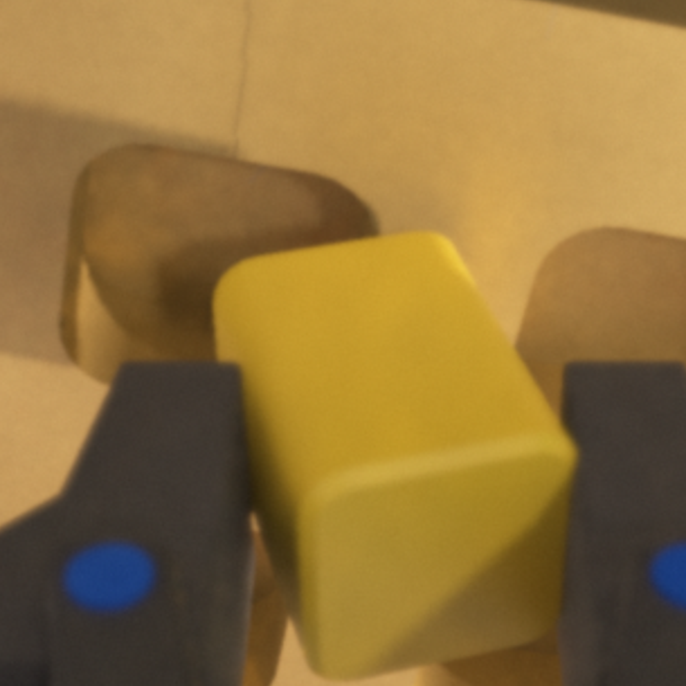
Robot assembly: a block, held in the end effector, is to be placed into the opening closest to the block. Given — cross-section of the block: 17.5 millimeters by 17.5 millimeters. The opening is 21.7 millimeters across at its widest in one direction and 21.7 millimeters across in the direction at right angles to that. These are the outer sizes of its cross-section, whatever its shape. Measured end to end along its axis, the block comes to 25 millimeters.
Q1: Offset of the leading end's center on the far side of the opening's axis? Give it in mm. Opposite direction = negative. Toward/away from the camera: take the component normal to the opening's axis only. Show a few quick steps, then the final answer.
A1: Leading end at (336, 342), opening at (213, 285)
Gap along the axis ≈ 4.9 mm
Pushed straight in, it lands at (338, 303)
Its miss has a component of 4.2 px farther from the camera
Scale that way ≈ 11.28 px/mm
Offset = 4.2 / 11.28 = 0.4 mm
Answer: 0.4
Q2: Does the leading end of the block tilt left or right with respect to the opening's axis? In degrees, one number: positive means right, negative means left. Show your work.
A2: Leading end at (336, 342)
20 mm back along its center line: (419, 518)
If it were straight, that would be at (326, 527)
The difference has a component of 92.1 px right
At about 15.85 px/mm, that's 92.1 / 15.85 = 5.8 mm
Its rear end leans asin(5.8 / 20) = 17° that way, so its leading end points left
Answer: -17
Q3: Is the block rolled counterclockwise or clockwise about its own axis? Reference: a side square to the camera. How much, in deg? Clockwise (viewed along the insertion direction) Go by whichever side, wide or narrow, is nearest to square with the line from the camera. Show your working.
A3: Across its leading end, its midline runs from (227, 361) to (441, 323)
Square to the camera, that would run from (235, 389) to (436, 294)
So it's rolled about 19° clockwise
Answer: 19 deg clockwise
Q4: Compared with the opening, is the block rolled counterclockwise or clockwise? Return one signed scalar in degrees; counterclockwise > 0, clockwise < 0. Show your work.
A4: Across its leading end, its midline runs from (227, 361) to (441, 323)
Matched to the opening, that would run from (228, 342) to (439, 341)
So it's rolled about 11° counterclockwise
Answer: 11
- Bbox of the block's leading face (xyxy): [220, 230, 443, 448]
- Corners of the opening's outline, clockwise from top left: (78, 130), (387, 185), (333, 423), (53, 378)
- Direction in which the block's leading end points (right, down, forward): [-0.29, -0.59, 0.75]
